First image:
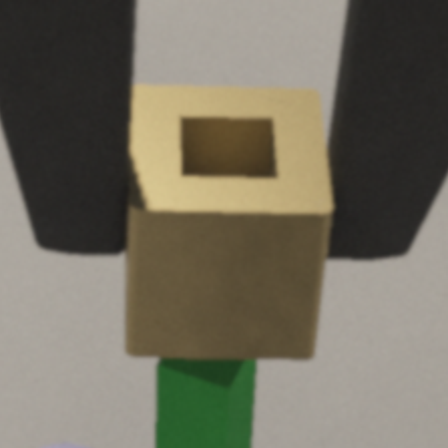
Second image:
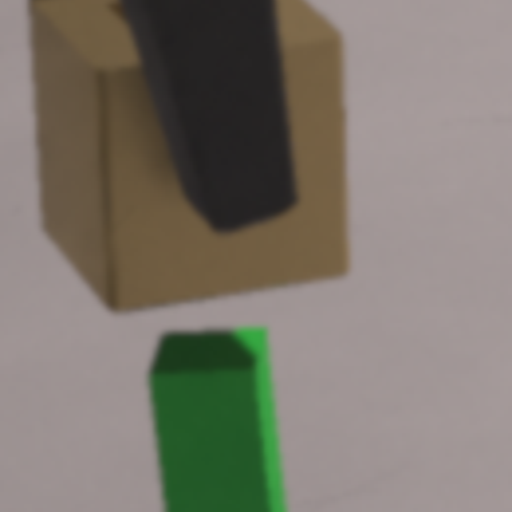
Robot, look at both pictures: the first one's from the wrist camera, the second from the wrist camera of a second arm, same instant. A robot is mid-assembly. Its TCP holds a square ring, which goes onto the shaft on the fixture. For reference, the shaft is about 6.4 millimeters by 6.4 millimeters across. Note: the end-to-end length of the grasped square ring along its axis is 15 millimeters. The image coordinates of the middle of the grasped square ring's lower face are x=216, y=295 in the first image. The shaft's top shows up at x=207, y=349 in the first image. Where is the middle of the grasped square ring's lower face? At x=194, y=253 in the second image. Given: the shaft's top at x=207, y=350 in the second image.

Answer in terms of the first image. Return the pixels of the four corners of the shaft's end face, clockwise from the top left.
x=187, y=311, x=259, y=335, x=229, y=389, x=156, y=364
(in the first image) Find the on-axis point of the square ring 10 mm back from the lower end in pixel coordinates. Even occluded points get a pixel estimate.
x=224, y=200
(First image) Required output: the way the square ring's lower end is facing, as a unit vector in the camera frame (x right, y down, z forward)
[-0.03, 0.77, 0.64]
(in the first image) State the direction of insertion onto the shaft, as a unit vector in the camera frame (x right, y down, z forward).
[0.00, 0.73, 0.69]
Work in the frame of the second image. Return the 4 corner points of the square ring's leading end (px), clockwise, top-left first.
x=38, y=229, x=273, y=193, x=354, y=277, x=109, y=317
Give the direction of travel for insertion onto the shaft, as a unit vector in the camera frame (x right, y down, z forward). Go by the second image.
[0.01, 0.93, 0.38]
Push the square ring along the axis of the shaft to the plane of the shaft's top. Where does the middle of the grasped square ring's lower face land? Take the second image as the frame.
x=206, y=354
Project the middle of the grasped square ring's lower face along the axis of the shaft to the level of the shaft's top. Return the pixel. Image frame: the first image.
x=214, y=351
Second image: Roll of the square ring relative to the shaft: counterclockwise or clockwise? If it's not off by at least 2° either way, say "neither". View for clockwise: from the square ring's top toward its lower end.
counterclockwise
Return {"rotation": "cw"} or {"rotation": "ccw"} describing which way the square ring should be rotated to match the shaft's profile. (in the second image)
{"rotation": "cw"}
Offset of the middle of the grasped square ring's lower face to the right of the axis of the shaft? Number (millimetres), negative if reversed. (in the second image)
-0.1
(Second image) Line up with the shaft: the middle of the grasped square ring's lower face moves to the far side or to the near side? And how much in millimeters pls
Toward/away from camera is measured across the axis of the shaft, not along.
far side, 0.6 mm
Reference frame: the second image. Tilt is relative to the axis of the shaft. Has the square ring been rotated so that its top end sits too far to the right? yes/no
yes
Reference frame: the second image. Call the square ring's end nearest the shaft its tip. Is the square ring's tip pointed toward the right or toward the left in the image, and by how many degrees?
Toward the left, 4°
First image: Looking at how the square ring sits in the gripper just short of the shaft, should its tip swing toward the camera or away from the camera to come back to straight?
Its tip should swing 3° away from the camera.
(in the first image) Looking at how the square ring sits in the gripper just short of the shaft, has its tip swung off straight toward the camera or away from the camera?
Its tip has swung 3° toward the camera.
